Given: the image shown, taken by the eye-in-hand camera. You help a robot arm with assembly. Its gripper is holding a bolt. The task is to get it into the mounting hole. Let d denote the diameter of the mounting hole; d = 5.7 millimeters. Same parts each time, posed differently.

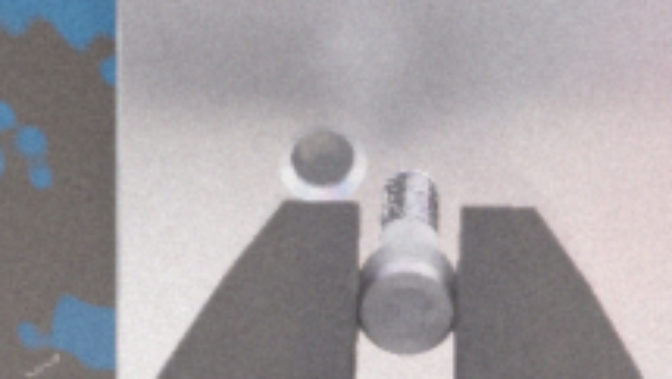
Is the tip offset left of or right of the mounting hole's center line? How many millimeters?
7.0 mm right
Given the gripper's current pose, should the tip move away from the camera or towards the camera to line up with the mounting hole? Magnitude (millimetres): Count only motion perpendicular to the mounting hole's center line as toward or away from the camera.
1.3 mm towards
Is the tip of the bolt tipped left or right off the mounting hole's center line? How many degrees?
5.7° right
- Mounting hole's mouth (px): (323, 164)

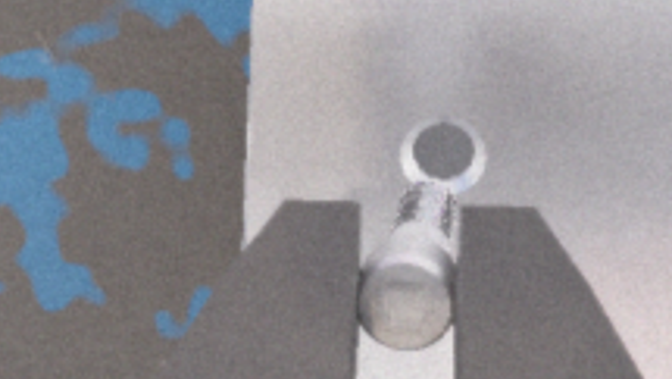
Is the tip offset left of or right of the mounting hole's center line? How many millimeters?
1.0 mm left
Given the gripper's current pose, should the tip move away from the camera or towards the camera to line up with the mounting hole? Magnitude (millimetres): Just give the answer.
1.2 mm towards
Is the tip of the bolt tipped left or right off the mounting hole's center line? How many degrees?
3.2° right
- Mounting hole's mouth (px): (443, 156)

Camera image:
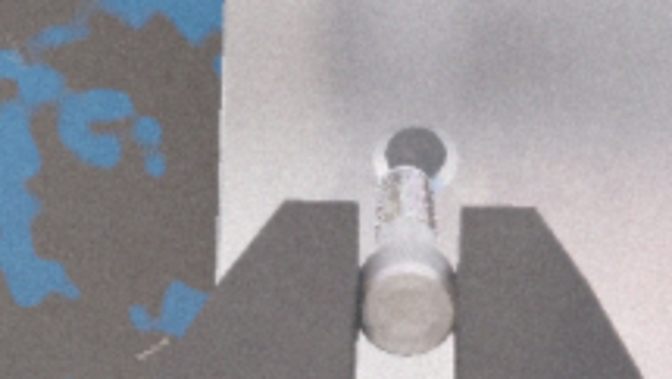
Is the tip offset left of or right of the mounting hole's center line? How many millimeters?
0.8 mm left
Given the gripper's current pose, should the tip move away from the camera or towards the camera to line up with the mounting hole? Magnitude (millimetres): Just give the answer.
1.4 mm away
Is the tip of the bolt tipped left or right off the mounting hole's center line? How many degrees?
1.3° left
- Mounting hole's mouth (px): (415, 159)

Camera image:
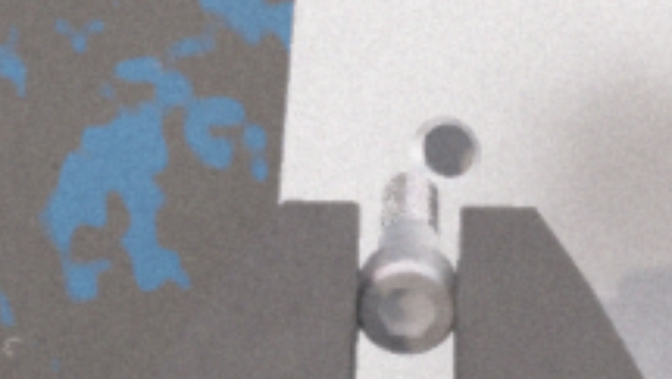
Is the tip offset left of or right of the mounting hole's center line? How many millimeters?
5.2 mm right
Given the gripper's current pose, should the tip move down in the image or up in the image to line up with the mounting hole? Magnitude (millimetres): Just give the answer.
2.3 mm down
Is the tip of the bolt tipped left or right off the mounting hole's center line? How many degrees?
15.8° left
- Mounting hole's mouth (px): (445, 152)

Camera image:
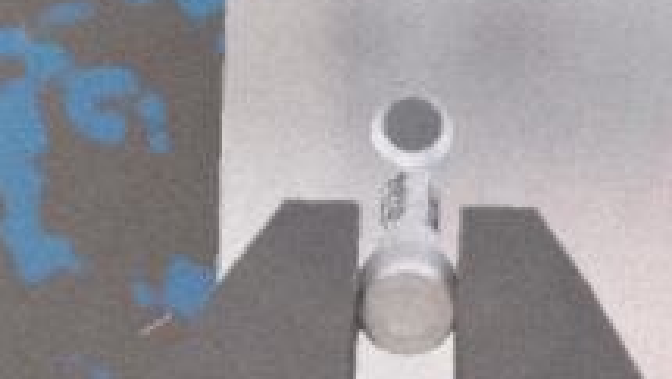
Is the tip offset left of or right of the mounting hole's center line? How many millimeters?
0.0 mm
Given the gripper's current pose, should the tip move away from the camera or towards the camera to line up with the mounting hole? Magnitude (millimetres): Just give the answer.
0.0 mm
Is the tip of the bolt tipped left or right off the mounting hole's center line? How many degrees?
0.0°
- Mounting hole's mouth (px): (412, 129)

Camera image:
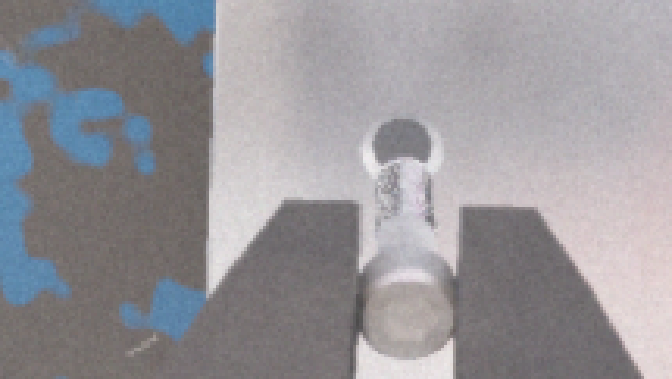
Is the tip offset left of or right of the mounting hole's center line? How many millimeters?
0.1 mm right
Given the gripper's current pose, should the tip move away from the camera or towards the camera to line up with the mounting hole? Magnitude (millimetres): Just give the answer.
2.9 mm away
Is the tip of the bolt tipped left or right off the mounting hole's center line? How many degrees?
0.1° left
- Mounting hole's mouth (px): (402, 150)
